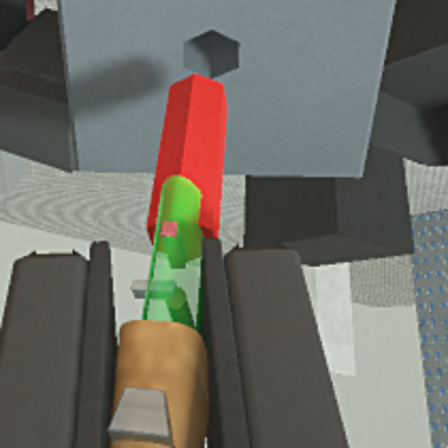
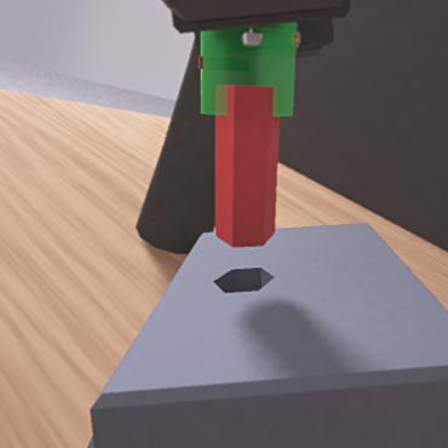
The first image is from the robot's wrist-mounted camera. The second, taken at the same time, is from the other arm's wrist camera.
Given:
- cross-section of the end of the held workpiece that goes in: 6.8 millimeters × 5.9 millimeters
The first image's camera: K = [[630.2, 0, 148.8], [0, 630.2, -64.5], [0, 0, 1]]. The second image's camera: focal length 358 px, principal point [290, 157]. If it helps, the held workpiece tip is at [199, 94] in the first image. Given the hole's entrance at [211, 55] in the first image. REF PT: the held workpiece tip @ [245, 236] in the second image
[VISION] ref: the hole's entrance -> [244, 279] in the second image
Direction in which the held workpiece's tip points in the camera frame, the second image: [-0.04, 0.98, 0.21]

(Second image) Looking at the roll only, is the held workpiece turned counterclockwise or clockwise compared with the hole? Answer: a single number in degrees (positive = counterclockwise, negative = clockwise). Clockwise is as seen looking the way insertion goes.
9

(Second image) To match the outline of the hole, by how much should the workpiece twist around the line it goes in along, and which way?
Clockwise, 9°.
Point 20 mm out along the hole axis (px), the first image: [219, 197]
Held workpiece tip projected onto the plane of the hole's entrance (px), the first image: [198, 59]

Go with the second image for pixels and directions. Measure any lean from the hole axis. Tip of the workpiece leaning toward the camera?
No

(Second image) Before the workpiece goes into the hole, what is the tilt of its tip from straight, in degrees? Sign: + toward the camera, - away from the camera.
-7°

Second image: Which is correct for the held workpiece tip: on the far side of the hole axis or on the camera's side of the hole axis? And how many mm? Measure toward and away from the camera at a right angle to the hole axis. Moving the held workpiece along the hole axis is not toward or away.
2 mm to the camera's side

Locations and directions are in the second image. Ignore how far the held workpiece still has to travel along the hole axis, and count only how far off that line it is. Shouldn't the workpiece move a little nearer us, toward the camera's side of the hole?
No

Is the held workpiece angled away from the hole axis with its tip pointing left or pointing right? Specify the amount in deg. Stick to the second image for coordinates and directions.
5° left
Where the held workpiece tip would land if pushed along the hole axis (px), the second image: [249, 284]
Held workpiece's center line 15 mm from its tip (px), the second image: [248, 104]
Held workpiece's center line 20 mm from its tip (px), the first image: [177, 273]
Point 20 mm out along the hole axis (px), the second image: [232, 112]
